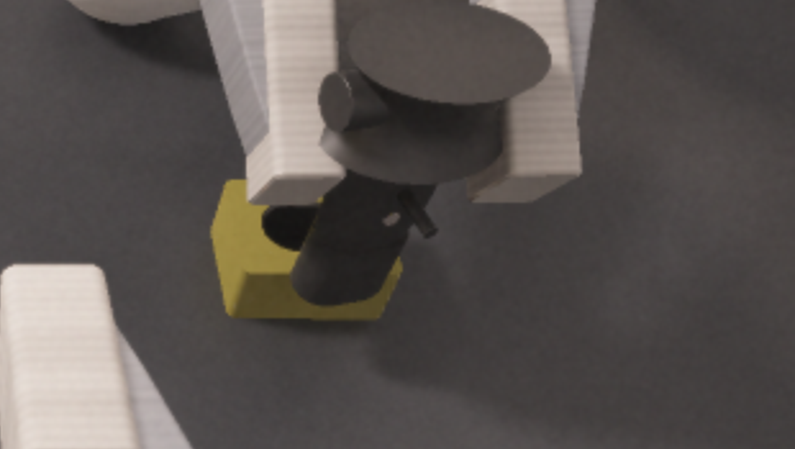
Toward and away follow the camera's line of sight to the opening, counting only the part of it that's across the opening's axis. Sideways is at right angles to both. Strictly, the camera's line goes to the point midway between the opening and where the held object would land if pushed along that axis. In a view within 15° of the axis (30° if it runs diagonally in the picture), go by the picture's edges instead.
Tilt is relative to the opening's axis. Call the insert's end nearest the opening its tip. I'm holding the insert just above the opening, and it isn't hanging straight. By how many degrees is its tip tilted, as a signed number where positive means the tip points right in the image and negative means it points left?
-2.1°
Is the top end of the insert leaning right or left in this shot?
Right.
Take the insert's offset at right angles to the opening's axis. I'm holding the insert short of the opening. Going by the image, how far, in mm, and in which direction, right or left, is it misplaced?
6.5 mm, right
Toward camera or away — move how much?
11.6 mm away from the camera.
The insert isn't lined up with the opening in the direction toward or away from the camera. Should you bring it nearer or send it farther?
Farther
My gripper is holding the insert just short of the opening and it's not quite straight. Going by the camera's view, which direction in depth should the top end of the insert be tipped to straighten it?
Toward the camera
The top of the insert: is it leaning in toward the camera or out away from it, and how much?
Out away from the camera, 3.1 degrees
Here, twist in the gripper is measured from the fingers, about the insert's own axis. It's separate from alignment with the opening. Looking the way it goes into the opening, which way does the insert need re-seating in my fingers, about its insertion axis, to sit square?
Clockwise
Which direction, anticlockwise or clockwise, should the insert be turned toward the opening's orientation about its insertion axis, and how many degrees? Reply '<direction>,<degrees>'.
clockwise,15.7
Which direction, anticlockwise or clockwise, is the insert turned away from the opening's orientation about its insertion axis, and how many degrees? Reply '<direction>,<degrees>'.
anticlockwise,15.7
